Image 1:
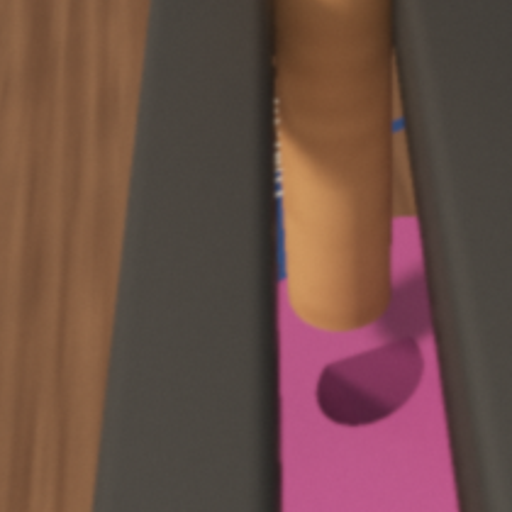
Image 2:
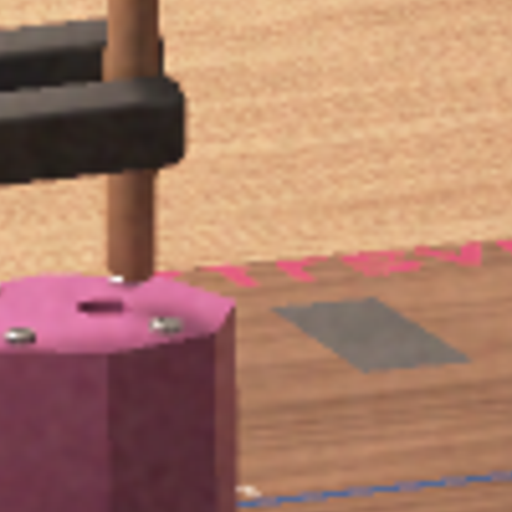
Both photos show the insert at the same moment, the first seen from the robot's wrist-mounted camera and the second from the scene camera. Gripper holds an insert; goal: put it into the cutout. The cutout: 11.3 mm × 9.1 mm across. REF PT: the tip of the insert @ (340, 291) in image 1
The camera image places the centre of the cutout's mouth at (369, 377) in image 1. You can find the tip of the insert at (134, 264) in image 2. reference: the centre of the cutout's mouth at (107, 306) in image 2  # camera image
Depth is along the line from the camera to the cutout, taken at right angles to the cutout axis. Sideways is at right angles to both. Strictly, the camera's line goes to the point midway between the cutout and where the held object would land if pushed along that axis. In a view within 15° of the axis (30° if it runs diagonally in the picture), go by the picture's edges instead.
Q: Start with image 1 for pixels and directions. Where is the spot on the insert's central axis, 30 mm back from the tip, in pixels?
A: (333, 42)
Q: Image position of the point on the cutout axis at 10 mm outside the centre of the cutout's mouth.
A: (328, 307)
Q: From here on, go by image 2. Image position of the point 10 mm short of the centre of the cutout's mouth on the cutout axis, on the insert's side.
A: (107, 250)
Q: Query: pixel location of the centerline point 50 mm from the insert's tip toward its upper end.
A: (137, 15)
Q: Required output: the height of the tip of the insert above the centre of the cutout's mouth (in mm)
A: 7.1 mm
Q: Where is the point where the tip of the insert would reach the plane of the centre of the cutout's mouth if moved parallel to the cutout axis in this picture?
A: (135, 305)
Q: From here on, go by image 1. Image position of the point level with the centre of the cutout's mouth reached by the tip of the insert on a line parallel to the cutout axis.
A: (368, 340)
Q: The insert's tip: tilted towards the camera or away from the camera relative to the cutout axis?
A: away
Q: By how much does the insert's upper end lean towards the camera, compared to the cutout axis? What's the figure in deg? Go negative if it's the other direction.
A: 10.5
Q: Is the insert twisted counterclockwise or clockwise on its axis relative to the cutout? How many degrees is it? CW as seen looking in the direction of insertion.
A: clockwise, 0.3 deg
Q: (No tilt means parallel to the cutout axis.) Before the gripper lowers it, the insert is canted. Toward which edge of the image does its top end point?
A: Right
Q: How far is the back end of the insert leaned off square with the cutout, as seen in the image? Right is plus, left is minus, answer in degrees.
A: 19.4°
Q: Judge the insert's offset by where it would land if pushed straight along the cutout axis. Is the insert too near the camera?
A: No
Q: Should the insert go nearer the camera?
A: Yes
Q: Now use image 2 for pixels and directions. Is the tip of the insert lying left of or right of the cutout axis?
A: right
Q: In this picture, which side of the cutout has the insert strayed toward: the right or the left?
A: It has strayed toward the right.
